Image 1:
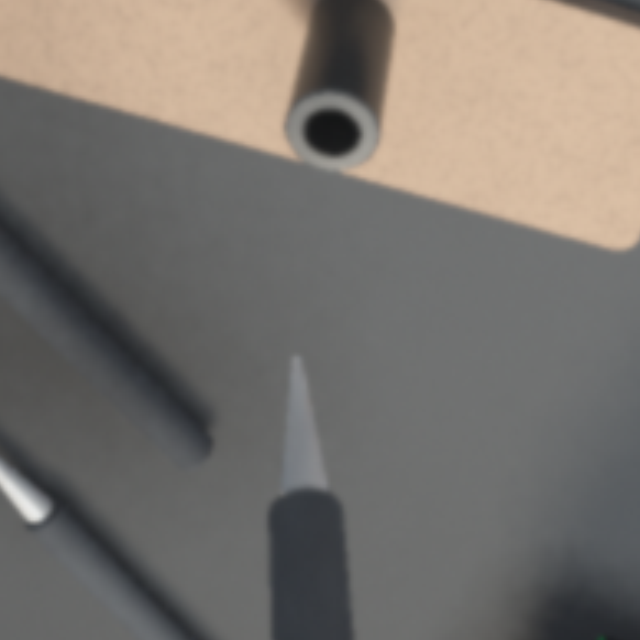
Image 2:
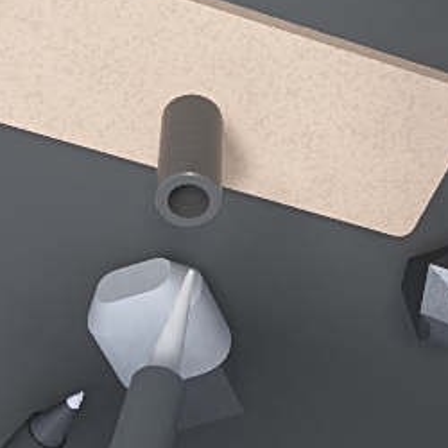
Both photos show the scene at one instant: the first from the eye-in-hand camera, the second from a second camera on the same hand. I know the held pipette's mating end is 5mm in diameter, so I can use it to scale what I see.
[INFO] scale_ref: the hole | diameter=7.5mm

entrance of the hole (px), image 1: [332, 132]
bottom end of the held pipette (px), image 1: [296, 359]
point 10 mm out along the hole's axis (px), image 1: [323, 179]
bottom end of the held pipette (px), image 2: [191, 272]
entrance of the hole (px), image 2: [188, 201]
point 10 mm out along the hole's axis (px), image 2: [186, 236]
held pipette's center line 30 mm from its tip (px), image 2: [149, 420]
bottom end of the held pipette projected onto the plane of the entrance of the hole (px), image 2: [195, 155]
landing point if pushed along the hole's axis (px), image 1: [326, 197]

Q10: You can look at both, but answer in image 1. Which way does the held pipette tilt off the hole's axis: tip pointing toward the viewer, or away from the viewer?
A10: away

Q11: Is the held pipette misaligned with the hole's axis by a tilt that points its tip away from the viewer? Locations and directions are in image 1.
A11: yes

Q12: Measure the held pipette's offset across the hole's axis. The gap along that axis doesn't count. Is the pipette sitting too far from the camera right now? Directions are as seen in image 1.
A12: Yes

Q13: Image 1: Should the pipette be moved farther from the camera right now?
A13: No

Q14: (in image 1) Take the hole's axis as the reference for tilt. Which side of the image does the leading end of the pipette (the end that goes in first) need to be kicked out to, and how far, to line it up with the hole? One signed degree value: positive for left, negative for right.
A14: -9°

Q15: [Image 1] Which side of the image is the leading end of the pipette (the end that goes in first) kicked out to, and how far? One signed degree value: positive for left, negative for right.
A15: 9°
